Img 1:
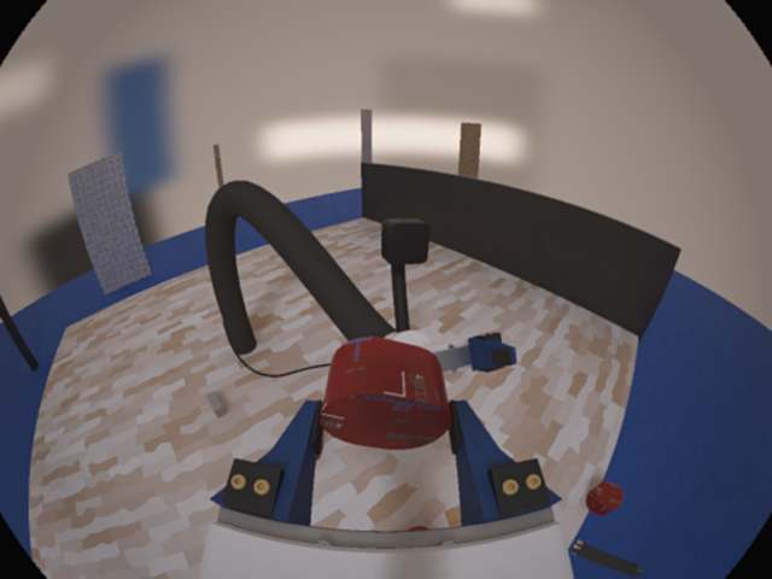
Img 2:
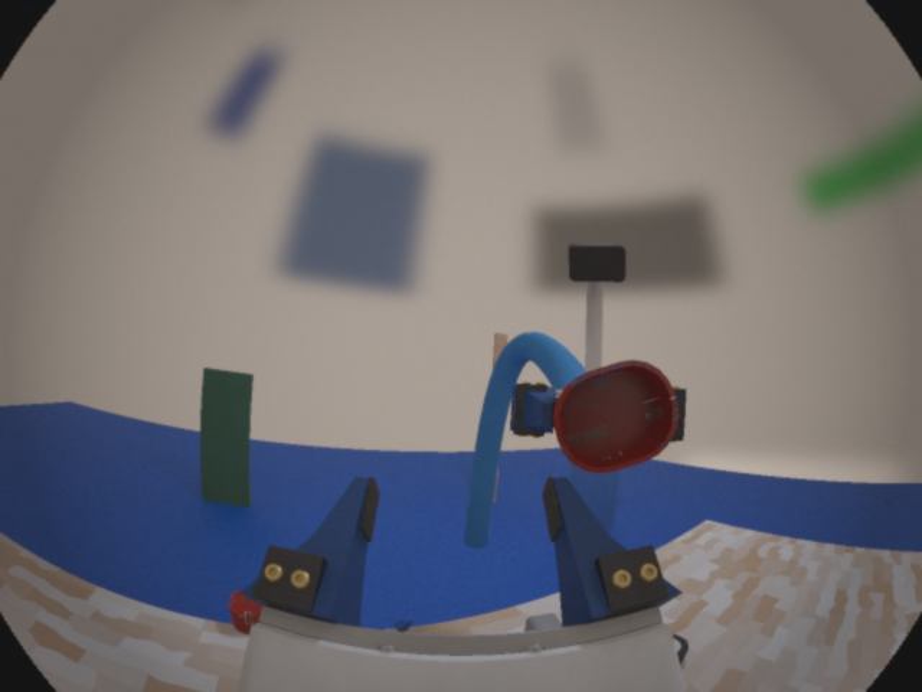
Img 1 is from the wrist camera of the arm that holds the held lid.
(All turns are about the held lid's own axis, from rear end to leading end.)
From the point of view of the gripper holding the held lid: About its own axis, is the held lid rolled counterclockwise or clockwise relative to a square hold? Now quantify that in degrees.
clockwise, 18 degrees

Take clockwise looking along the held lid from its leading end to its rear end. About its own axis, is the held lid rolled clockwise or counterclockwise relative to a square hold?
counterclockwise

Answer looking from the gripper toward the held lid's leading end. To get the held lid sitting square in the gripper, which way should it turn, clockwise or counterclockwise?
counterclockwise
